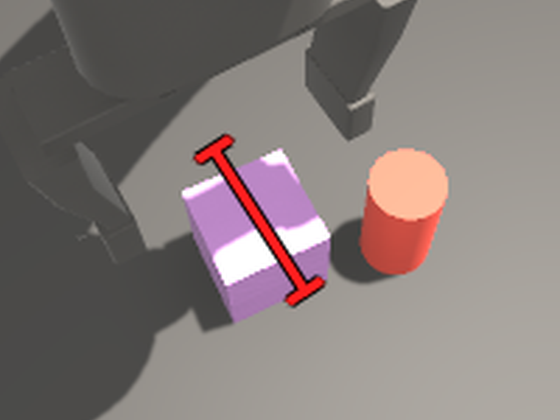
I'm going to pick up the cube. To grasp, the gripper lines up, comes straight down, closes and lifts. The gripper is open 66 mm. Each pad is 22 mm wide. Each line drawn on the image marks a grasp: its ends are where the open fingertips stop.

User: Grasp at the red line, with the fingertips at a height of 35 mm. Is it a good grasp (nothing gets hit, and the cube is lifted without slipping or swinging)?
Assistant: Yes.
